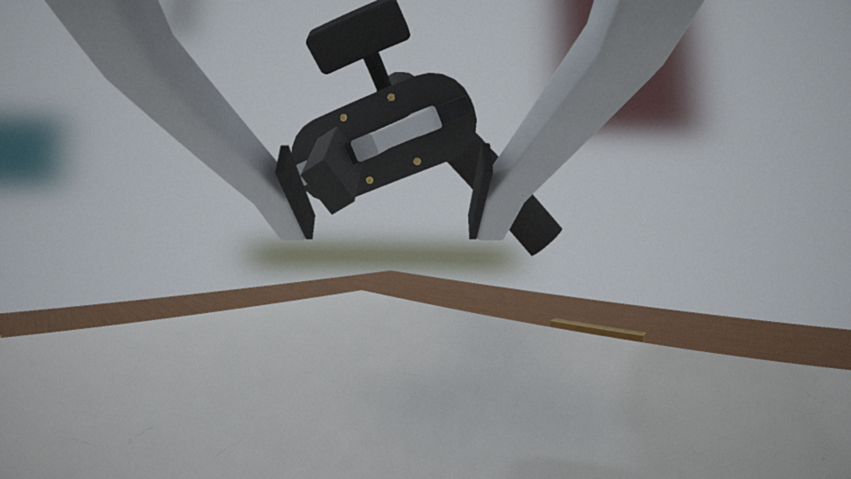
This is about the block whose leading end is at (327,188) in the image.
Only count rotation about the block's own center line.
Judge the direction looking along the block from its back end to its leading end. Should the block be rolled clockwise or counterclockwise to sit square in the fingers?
Counterclockwise
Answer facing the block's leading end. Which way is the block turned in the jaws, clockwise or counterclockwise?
Counterclockwise
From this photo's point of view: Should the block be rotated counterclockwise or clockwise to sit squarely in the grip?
Clockwise
